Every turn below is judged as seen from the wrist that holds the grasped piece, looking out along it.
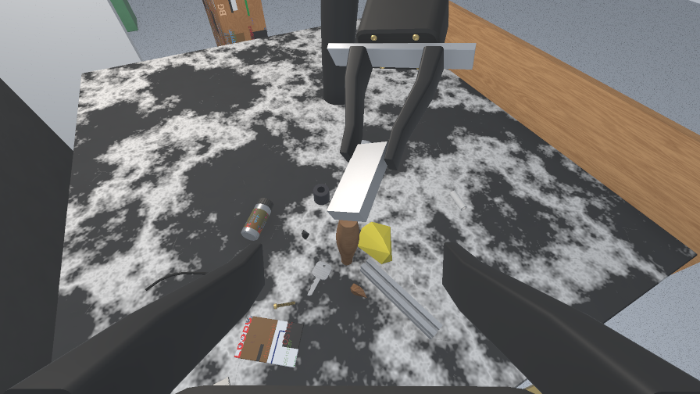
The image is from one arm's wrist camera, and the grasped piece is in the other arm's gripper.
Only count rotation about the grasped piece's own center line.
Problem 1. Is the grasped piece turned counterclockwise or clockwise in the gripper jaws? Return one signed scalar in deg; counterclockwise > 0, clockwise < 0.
-17
